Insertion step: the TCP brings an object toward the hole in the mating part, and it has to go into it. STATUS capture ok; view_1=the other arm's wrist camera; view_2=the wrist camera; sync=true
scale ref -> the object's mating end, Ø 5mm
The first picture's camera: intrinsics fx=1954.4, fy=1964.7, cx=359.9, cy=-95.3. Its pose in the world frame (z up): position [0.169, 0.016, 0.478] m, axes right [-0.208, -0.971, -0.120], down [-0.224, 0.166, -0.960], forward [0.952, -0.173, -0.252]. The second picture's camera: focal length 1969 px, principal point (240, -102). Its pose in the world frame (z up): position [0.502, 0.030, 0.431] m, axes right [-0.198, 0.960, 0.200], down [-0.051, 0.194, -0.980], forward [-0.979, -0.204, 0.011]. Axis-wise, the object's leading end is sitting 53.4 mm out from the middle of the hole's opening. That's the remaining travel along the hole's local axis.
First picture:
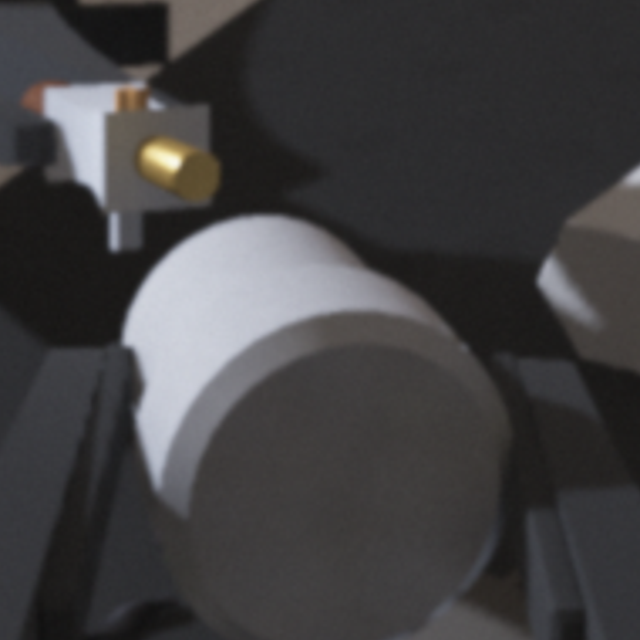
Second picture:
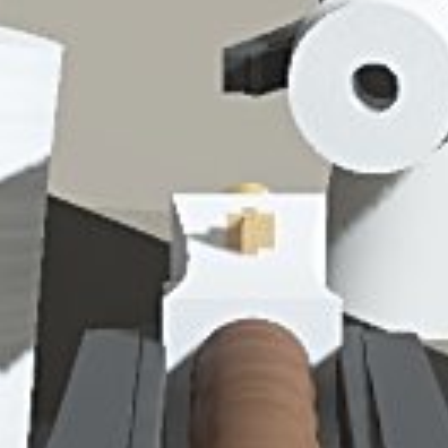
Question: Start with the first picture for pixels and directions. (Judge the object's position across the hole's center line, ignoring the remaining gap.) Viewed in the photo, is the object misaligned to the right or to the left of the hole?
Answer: Right

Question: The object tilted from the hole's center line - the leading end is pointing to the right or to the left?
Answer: right

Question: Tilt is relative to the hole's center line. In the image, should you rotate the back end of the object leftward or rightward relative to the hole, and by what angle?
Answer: Rightward, 9°

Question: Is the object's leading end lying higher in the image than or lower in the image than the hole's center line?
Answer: lower

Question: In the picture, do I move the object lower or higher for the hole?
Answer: Move it higher in the picture.

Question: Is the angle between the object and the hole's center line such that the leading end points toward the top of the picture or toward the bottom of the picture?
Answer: up

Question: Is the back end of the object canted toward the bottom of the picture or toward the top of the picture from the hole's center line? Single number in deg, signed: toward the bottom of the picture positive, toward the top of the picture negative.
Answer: 7

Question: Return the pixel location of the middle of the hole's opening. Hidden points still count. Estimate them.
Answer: (255, 346)

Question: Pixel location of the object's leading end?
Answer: (196, 176)

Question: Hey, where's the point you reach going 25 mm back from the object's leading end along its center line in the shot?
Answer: (119, 142)

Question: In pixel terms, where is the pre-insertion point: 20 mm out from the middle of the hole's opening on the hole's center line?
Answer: (199, 254)

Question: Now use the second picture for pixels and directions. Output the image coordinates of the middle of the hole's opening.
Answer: (373, 87)

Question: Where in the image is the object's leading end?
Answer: (246, 211)

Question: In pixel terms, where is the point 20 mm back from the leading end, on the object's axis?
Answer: (249, 299)

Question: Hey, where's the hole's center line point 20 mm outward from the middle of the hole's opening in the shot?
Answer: (359, 112)

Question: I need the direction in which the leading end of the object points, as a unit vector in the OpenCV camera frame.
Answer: [-0.01, -0.15, 0.99]

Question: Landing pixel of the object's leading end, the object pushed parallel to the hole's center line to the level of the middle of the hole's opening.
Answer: (314, 120)

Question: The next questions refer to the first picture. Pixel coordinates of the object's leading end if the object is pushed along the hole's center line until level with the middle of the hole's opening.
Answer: (342, 391)
